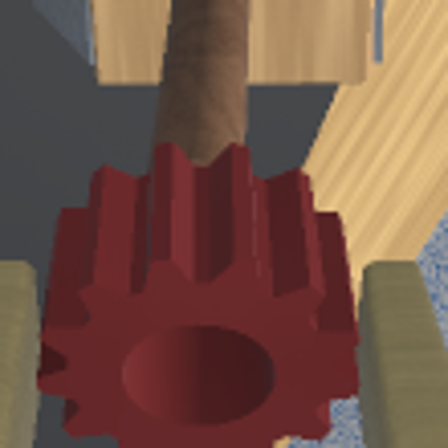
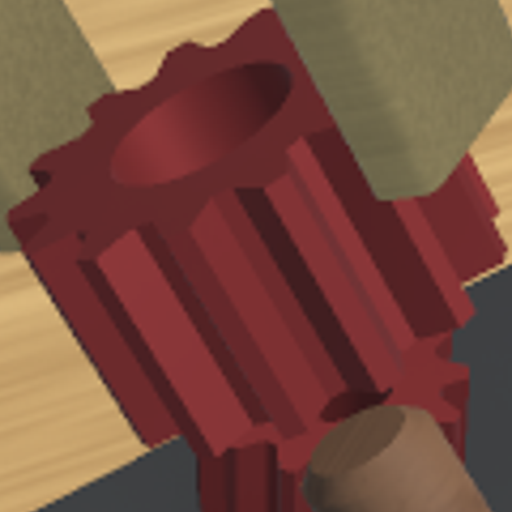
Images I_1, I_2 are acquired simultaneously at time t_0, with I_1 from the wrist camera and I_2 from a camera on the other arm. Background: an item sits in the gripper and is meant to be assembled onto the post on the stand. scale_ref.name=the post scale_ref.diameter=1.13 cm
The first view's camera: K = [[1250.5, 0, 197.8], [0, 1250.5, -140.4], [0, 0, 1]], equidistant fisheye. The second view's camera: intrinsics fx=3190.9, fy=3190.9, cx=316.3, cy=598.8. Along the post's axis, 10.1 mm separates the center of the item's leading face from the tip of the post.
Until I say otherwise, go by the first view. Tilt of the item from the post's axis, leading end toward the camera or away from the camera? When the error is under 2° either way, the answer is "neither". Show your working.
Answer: If it were straight, the item would be seen about 42° from end-on
It's seen about 42° from end-on
Its tail end leans 42 - 42 = 0°
So: neither
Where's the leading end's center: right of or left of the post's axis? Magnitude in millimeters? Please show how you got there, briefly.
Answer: Leading end at (198, 257), post at (192, 209)
Gap along the axis ≈ 10.1 mm
Pushed straight on, it lands at (203, 198)
Its miss has a component of 10.7 px right
Scale that way ≈ 8.9 px/mm
Offset = 10.7 / 8.9 = 1.2 mm
So: 1.2 mm right
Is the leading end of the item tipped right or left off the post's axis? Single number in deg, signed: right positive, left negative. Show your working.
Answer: Leading end at (198, 257)
10 mm back along its center line: (199, 323)
If it were straight, that would be at (193, 323)
The difference has a component of 5.4 px right
At about 10.09 px/mm, that's 5.4 / 10.09 = 0.5 mm
Its tail end leans asin(0.5 / 10) = 3° that way, so its leading end points left
So: -3
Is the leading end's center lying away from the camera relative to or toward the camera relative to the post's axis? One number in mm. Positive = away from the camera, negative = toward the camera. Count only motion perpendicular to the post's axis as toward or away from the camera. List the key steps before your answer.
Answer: The first view: leading end at (198, 257), post at (192, 209)
The second view: leading end at (313, 318), post at (357, 440)
Let g be the gap along the axis, d the offset away from the first view's camera, and s the offset to the right in the first view
s ≈ 1.2 mm
In the first view it looks 5.1 mm out along the axis: 0.64 g + 0.77 d - 0.01 s = 5.1
In the second view it looks 9.1 mm out along the axis: 0.9 g - 0.28 d - 0.34 s = 9.1
Solving: g = 10.0 mm, d = -1.7 mm
So: -1.7
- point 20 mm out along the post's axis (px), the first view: (180, 333)
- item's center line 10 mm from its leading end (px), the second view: (250, 209)
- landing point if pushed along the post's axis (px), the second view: (380, 423)
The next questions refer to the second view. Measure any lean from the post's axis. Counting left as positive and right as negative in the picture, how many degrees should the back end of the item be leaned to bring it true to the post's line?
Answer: 2°
